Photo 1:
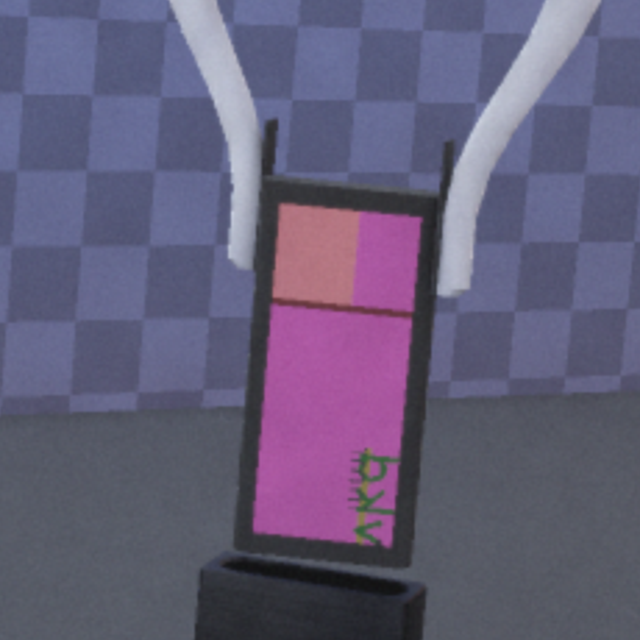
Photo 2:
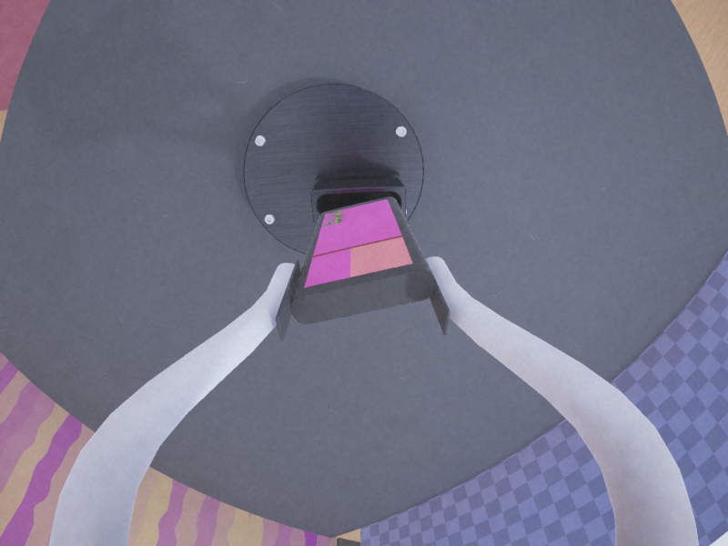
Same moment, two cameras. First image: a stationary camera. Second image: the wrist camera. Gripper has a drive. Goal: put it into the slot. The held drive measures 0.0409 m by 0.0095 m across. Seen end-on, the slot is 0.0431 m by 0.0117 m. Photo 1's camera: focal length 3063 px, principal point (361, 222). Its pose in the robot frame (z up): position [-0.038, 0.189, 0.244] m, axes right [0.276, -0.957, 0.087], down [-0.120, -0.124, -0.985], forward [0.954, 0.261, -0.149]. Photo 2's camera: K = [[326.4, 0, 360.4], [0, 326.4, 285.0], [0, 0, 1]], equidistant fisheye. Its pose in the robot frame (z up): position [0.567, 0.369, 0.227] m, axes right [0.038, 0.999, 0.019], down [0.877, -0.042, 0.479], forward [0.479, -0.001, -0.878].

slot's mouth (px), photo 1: (313, 575)
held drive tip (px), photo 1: (321, 555)
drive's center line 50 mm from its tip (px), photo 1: (340, 339)
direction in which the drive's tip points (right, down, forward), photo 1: [-0.09, 0.99, 0.15]
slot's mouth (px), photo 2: (358, 204)
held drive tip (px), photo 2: (358, 212)
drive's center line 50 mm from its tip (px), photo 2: (359, 249)
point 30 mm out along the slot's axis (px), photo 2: (359, 221)
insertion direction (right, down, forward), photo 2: [-0.02, -0.48, 0.88]
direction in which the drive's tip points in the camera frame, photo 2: [-0.02, -0.48, 0.88]
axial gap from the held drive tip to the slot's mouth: 4 mm
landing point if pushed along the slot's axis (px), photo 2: (358, 210)
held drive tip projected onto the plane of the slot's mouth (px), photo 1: (320, 572)

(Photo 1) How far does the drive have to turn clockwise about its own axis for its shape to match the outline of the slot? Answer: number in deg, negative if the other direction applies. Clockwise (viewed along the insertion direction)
11.3

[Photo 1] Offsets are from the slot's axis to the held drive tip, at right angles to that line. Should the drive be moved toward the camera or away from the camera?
toward the camera

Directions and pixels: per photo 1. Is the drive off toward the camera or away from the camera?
away from the camera

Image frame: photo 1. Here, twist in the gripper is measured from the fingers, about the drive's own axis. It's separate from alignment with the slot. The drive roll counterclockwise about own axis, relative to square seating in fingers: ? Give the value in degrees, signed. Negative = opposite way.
11.3

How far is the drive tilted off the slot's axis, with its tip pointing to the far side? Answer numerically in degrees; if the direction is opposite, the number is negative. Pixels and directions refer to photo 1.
0.0

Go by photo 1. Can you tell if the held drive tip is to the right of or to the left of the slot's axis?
right

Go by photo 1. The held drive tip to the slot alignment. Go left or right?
left
